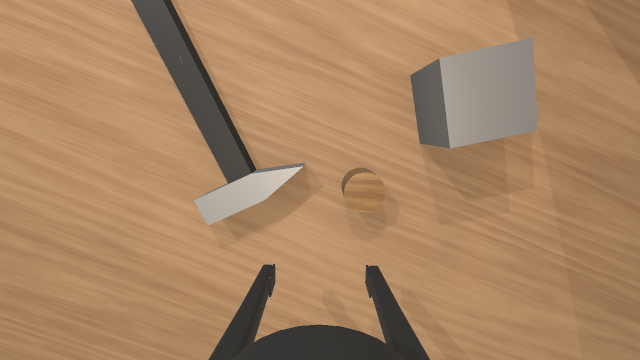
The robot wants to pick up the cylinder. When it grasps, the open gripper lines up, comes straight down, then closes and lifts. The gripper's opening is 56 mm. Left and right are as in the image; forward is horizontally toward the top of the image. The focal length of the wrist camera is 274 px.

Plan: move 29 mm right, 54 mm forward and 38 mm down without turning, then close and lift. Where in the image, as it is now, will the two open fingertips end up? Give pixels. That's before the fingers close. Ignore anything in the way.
(322, 177) and (400, 178)

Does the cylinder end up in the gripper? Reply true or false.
true
